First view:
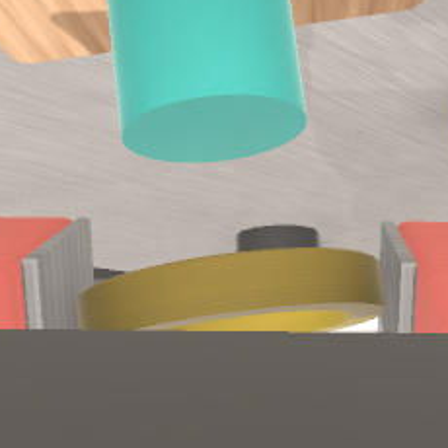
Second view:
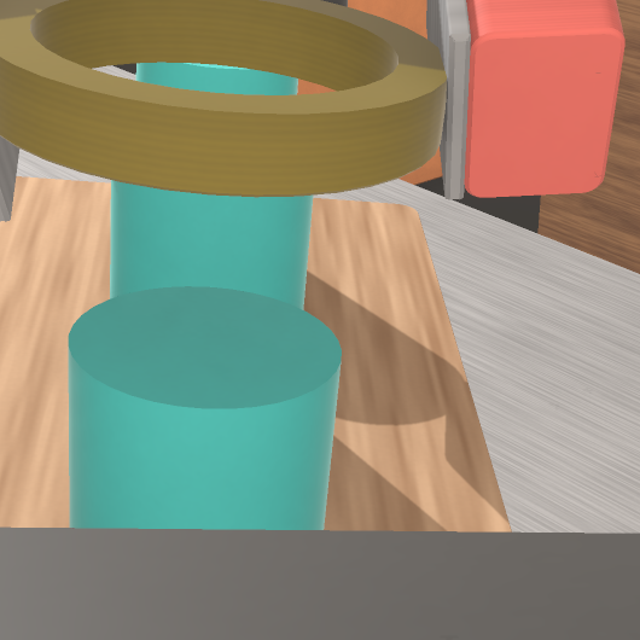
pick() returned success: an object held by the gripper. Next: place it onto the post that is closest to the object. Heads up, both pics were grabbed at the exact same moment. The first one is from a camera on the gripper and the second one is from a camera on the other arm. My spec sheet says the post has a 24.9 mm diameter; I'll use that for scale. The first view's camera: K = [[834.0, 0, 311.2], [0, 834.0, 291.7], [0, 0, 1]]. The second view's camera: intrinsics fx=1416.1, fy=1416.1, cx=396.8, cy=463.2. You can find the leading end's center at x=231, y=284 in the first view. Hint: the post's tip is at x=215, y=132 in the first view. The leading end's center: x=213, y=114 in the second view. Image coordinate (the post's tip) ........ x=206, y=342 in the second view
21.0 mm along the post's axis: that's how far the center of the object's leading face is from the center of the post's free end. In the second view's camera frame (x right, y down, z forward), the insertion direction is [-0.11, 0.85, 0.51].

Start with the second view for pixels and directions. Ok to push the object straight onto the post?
Yes. It's lined up and straight, so push it straight on.
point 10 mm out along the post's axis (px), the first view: x=224, y=203
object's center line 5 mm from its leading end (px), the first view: x=236, y=322
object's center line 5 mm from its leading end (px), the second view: x=217, y=55
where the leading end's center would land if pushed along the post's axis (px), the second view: x=203, y=337
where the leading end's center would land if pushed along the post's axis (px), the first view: x=211, y=129

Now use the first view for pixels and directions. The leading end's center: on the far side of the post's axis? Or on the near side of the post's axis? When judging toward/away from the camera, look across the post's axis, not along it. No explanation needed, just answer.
near side
